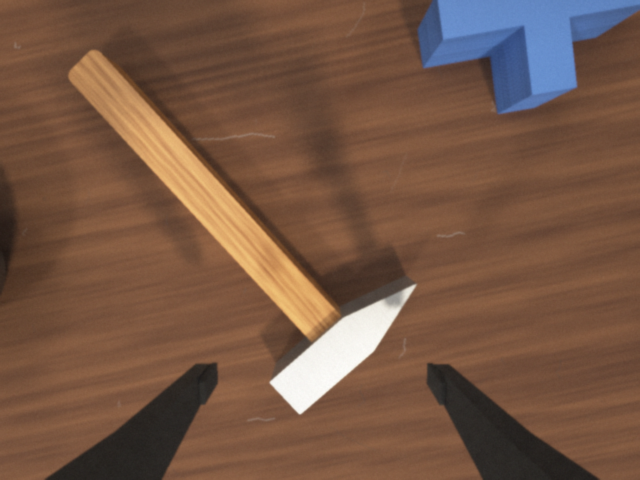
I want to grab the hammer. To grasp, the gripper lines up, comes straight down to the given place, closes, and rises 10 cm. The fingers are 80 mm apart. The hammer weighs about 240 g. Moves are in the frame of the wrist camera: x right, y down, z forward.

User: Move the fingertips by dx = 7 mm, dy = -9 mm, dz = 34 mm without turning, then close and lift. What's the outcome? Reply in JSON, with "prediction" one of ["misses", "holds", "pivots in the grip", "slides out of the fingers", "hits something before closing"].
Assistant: {"prediction": "holds"}

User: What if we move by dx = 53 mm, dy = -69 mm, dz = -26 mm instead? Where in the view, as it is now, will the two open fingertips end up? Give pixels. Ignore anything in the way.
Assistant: (365, 182) and (623, 182)

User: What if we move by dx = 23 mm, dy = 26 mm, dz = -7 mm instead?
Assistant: (275, 450) and (495, 451)

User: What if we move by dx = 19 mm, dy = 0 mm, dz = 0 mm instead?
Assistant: (266, 372) and (475, 373)

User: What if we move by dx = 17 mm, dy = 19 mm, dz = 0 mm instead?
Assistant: (261, 422) and (470, 422)
